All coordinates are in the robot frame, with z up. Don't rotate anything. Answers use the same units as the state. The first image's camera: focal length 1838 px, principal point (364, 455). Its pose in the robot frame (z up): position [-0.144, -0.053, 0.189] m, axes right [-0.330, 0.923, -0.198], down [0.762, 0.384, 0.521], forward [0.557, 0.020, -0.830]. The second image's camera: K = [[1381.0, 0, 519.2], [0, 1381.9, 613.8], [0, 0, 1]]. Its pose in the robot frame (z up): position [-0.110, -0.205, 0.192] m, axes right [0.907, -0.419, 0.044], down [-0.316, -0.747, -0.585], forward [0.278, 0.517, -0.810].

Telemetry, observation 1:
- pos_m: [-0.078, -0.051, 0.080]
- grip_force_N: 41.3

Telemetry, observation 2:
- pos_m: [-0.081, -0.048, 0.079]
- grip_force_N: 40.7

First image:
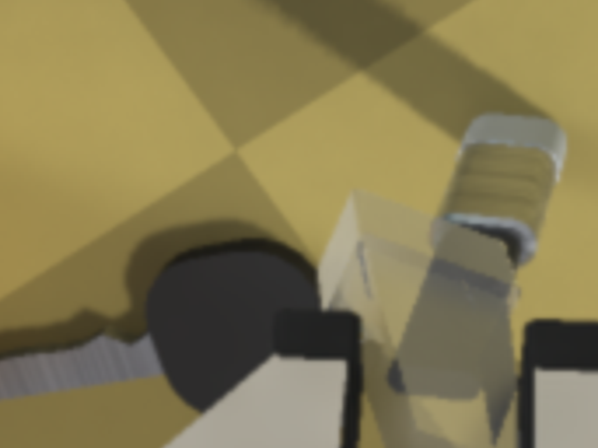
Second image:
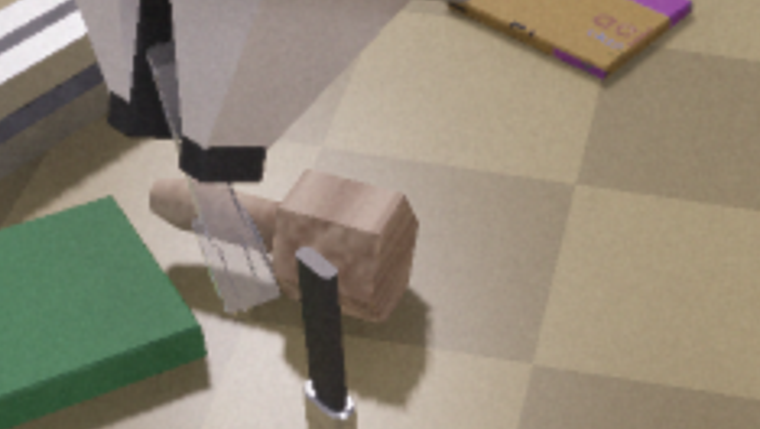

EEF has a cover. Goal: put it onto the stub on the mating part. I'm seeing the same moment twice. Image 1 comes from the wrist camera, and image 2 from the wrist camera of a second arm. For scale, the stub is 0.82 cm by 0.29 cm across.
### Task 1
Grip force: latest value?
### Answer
40.7 N
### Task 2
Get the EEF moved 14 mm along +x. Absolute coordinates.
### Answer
[-0.067, -0.048, 0.079]
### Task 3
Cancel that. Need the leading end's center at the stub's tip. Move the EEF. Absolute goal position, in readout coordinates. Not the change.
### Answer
[-0.069, -0.042, 0.075]
